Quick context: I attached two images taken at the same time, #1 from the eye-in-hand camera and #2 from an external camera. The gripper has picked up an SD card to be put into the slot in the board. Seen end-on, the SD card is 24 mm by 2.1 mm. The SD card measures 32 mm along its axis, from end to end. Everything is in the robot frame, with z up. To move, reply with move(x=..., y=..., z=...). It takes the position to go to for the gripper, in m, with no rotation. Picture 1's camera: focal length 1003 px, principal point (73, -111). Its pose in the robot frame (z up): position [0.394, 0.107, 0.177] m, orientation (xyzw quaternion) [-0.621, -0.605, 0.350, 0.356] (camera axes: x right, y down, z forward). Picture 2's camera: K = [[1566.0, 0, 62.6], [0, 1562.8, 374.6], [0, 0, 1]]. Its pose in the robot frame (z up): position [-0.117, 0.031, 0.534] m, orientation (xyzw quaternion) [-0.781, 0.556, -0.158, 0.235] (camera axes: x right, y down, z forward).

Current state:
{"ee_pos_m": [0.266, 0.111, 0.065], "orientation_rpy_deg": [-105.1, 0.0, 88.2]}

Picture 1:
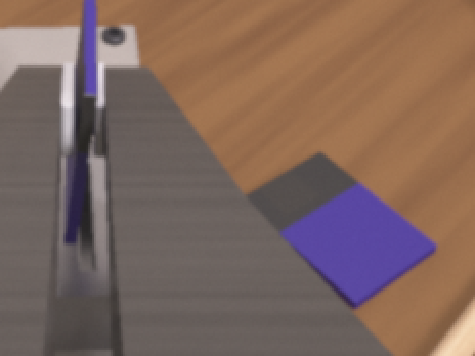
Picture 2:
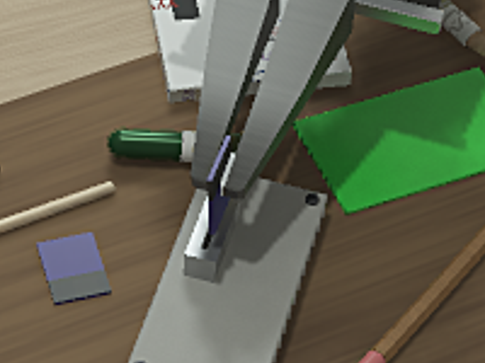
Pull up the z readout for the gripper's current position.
0.065 m
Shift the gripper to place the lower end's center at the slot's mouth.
move(x=0.265, y=0.114, z=0.058)
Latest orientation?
[-105.1, 0.0, 88.2]
